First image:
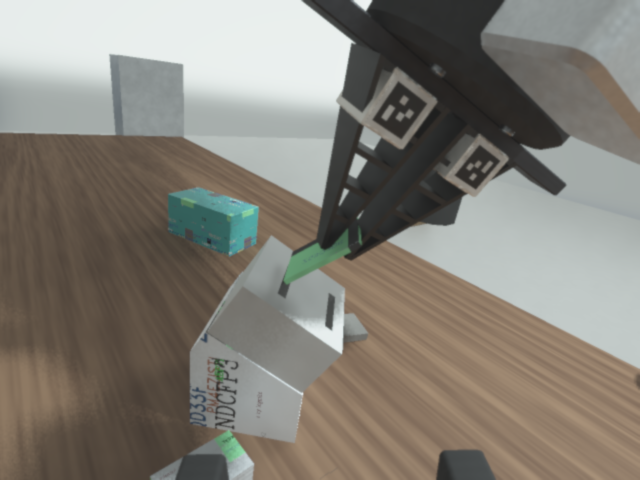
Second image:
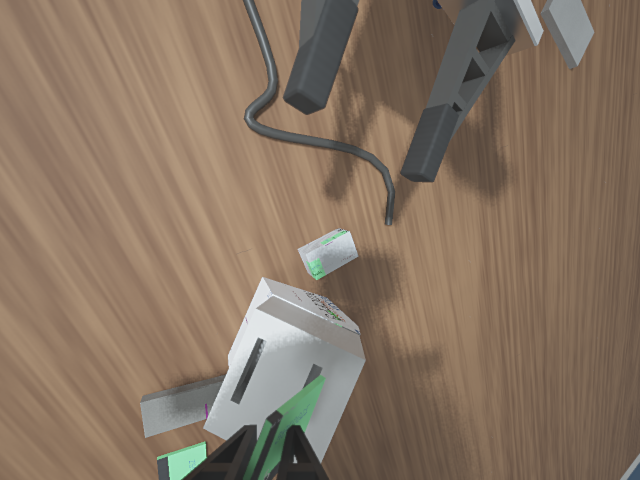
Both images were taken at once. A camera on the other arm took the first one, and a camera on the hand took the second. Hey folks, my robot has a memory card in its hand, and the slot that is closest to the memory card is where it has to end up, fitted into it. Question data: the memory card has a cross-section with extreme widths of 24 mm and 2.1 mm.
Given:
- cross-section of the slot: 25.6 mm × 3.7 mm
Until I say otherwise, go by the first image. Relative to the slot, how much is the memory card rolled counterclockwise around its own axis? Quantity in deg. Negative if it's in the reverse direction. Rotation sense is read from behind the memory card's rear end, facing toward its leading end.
2
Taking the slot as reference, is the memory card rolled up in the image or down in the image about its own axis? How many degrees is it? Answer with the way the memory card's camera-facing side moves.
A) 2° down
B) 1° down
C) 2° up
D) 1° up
A
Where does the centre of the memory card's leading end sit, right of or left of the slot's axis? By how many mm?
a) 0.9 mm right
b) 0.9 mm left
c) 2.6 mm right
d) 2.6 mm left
d
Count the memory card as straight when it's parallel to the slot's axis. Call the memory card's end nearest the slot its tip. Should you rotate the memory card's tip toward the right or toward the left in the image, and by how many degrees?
Toward the right, 21°
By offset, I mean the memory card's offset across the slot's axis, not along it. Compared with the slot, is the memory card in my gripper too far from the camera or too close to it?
It's too close to the camera.
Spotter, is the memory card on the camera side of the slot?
Yes
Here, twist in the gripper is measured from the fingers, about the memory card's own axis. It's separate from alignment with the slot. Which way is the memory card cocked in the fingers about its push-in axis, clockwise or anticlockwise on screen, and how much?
clockwise, 24°
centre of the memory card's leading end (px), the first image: (289, 267)
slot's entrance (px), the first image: (287, 280)
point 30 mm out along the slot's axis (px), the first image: (331, 226)
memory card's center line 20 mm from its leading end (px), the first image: (332, 244)
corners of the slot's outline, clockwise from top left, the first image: (288, 263), (295, 268), (285, 298), (277, 293)
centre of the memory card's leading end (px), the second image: (310, 409)
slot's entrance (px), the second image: (304, 398)
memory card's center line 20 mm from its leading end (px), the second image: (278, 442)
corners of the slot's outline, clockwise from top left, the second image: (313, 363), (322, 367), (294, 432), (285, 428)
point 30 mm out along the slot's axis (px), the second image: (287, 473)
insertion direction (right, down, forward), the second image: [0.07, 0.03, 1.00]
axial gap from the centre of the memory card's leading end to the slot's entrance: 6.0 mm
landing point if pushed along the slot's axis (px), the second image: (312, 399)
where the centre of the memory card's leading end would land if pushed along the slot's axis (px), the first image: (281, 277)
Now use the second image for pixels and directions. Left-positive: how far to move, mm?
3.0 mm
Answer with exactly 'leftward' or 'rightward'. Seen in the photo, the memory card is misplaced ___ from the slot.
rightward
